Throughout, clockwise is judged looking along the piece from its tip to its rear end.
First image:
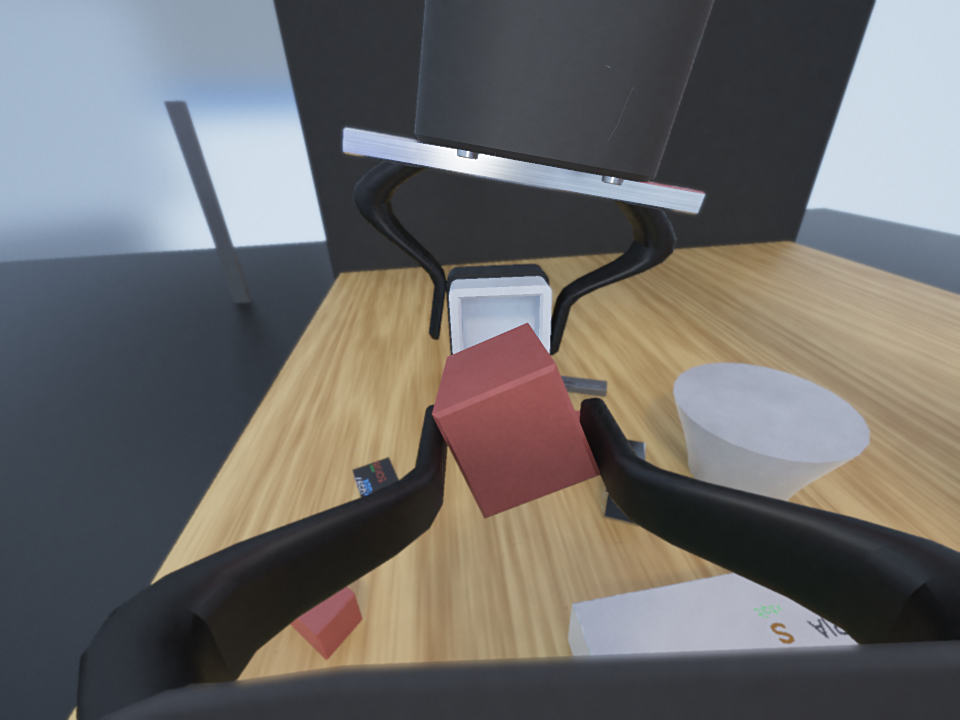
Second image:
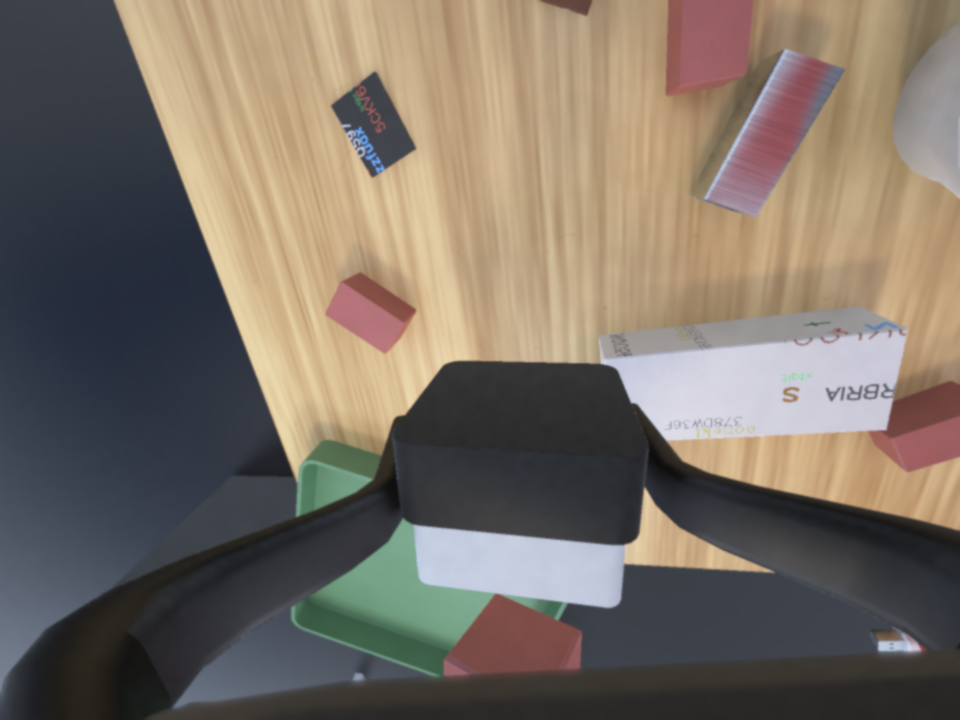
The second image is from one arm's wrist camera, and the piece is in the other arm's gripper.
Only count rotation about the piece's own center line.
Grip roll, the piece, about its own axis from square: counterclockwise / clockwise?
Clockwise
